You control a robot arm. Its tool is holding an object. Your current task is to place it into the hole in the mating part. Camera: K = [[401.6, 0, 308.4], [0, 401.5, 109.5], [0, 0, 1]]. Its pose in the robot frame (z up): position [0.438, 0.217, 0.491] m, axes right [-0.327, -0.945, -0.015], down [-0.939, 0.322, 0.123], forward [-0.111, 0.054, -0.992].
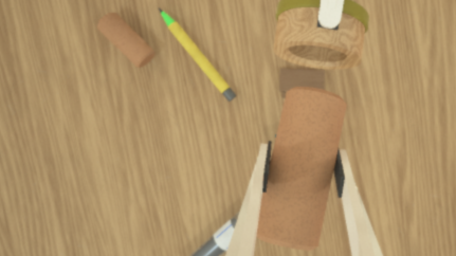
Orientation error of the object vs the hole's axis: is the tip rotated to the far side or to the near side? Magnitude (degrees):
3° to the far side
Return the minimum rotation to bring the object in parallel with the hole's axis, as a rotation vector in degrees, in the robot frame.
[0, -3, 4]
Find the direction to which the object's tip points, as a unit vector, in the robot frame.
[0.80, -0.50, -0.33]
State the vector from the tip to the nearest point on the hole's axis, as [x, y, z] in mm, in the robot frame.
[-3.6, 4.6, -18.3]
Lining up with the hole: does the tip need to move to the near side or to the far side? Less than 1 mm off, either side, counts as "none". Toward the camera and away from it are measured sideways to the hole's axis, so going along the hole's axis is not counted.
Far side
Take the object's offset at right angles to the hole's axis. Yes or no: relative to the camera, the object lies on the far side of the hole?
No
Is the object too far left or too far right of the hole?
right
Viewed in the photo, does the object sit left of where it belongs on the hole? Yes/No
No
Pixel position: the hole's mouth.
(317, 56)
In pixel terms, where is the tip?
(317, 95)
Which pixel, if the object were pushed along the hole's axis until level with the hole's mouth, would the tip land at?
(324, 45)
